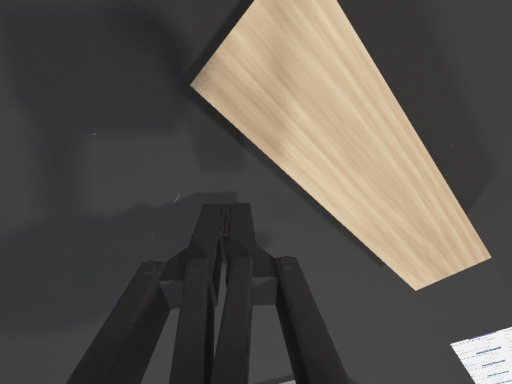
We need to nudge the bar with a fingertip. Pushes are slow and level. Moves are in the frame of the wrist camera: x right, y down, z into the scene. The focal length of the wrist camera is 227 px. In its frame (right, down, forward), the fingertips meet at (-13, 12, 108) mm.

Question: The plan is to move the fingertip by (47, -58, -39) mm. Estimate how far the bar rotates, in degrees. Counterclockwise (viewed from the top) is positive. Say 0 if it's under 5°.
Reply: -34

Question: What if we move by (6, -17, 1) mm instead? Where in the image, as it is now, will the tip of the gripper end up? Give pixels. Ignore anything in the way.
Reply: (241, 180)

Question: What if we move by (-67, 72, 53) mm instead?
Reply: (143, 310)

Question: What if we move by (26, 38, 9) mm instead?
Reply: (280, 289)

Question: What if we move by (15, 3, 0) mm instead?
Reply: (259, 223)

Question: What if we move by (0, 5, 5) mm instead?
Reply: (229, 226)

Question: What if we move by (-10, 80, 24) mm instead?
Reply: (215, 350)
